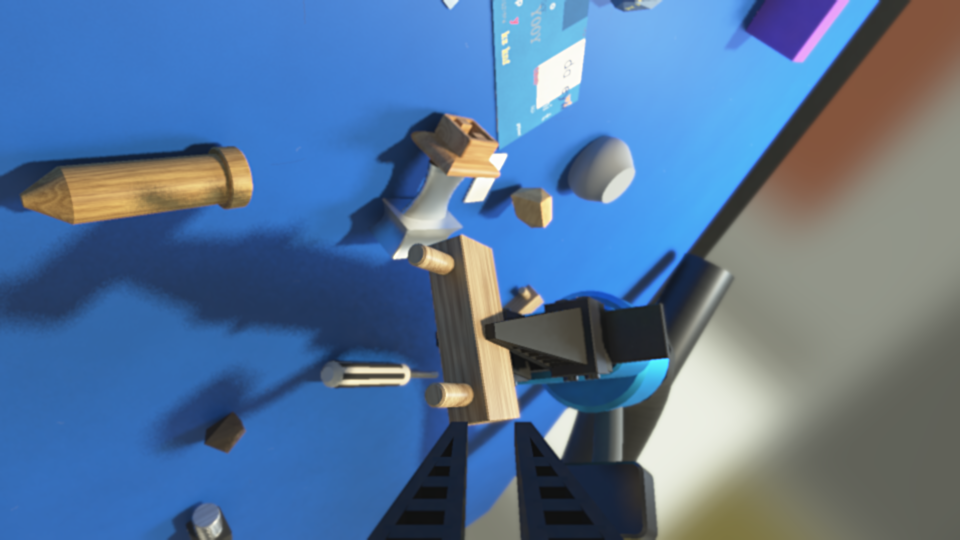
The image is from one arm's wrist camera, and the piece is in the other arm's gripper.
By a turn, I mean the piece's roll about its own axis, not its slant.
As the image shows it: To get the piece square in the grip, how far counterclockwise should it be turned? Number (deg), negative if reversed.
-5
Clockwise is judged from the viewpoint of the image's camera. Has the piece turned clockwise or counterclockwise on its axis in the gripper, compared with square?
Counterclockwise
